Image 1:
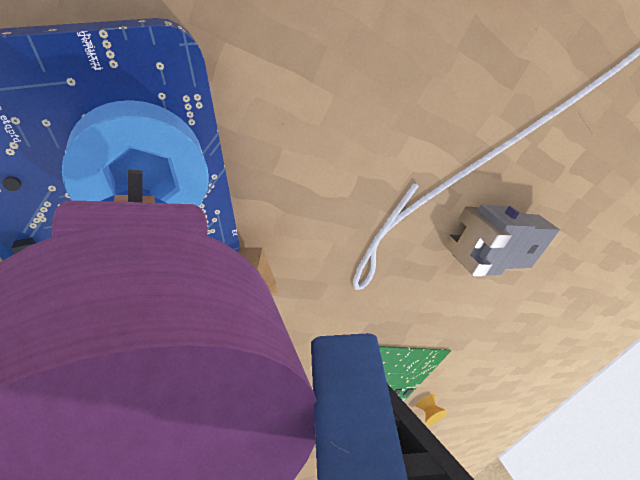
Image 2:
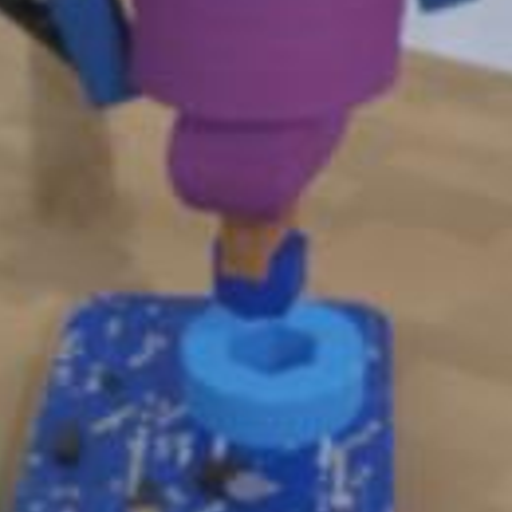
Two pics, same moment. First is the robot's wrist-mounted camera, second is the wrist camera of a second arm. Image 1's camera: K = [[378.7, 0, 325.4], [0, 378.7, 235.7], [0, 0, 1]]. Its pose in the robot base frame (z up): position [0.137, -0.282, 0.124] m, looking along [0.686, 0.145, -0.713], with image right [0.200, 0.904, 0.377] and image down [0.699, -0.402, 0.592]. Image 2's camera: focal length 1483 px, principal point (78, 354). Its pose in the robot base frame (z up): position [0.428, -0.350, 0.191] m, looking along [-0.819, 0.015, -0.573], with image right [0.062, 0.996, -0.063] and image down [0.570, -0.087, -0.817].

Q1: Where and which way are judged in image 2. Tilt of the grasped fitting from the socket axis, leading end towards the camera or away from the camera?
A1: towards
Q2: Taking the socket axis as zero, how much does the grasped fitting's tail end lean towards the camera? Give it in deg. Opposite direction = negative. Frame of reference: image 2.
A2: -4
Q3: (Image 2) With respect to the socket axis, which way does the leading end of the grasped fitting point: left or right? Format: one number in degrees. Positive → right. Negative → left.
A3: -1
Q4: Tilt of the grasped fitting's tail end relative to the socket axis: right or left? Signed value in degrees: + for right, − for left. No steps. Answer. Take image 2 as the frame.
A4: 1
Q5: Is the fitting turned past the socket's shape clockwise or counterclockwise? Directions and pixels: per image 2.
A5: clockwise
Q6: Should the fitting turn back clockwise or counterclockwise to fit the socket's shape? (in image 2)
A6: counterclockwise
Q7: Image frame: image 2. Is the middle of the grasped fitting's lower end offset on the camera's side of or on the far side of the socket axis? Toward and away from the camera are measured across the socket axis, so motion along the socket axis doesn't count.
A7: camera's side
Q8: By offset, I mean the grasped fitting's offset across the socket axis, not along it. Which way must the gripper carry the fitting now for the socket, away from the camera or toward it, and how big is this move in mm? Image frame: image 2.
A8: Away from the camera, 2.4 mm.
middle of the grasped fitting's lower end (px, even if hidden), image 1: (134, 212)
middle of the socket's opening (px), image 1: (141, 180)
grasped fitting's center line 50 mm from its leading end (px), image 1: (136, 366)
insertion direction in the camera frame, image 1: [-0.38, -0.59, 0.71]
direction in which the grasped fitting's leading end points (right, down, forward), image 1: [-0.39, -0.53, 0.75]
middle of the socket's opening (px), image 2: (272, 344)
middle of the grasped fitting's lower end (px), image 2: (258, 303)
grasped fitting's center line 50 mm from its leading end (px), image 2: (265, 55)
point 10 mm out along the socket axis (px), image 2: (272, 302)
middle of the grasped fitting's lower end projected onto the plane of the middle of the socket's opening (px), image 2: (258, 351)
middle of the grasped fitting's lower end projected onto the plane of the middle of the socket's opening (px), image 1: (133, 190)
